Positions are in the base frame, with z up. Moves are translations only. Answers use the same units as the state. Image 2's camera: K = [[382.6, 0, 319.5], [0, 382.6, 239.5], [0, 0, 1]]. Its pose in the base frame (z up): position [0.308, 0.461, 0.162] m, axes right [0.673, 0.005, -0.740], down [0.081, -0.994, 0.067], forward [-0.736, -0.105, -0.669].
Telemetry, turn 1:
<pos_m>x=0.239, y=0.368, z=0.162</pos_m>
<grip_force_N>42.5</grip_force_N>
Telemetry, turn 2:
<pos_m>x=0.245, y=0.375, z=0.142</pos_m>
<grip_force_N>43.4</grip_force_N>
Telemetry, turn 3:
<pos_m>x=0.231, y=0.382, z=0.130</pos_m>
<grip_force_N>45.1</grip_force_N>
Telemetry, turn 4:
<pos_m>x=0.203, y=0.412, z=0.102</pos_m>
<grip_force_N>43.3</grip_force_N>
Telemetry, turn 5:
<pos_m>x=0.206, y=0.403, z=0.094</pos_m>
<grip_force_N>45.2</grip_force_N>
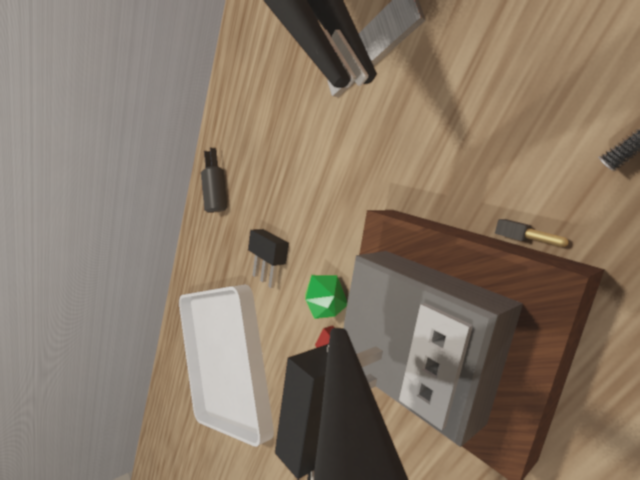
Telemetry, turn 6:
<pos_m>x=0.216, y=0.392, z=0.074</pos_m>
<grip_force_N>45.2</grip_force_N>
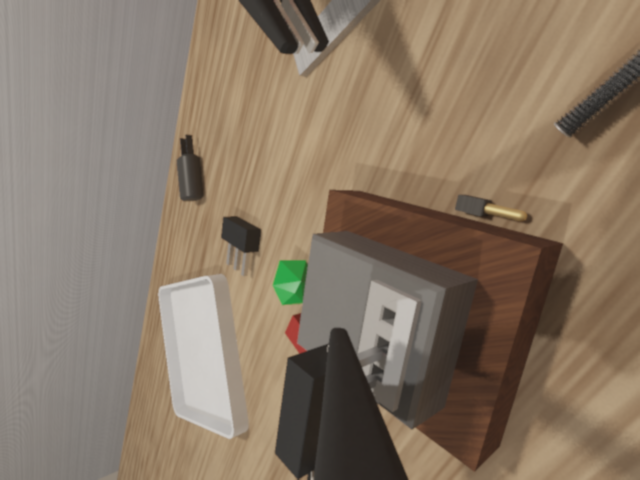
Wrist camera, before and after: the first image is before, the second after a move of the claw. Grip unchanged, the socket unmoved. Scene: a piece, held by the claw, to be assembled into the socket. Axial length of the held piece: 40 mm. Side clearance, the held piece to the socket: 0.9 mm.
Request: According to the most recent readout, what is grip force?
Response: 45.2 N

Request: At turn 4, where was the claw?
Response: x=0.203, y=0.412, z=0.102
